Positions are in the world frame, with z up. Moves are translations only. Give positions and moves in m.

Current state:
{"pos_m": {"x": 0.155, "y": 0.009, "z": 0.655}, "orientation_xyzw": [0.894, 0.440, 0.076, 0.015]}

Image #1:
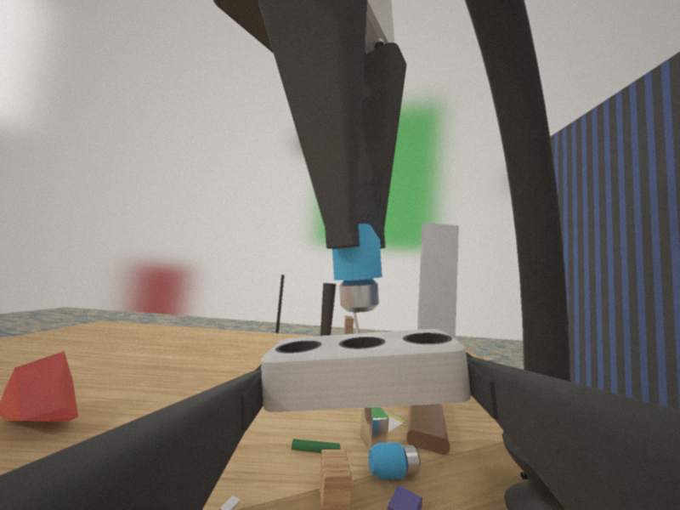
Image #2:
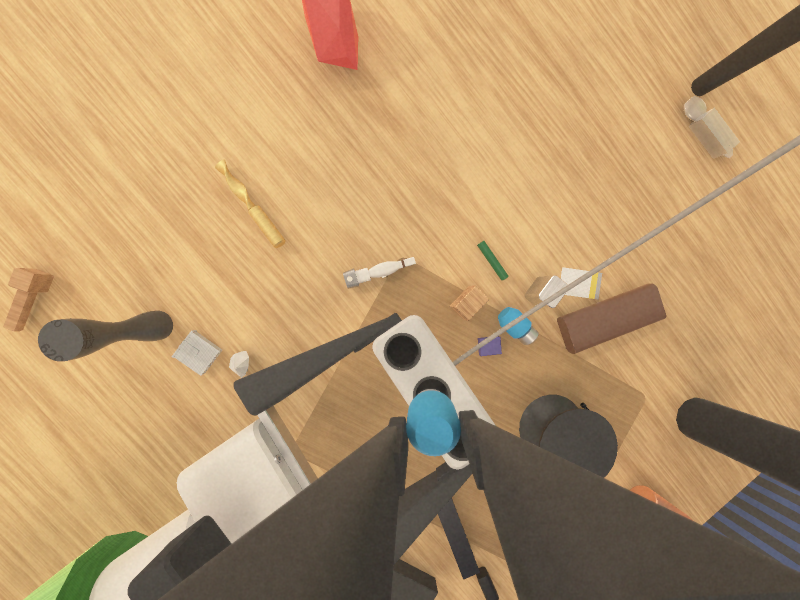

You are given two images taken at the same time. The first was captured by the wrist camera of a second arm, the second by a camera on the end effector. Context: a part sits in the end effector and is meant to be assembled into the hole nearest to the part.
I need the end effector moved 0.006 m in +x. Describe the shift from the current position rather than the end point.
{"x": 0.006, "y": 0.000, "z": 0.000}
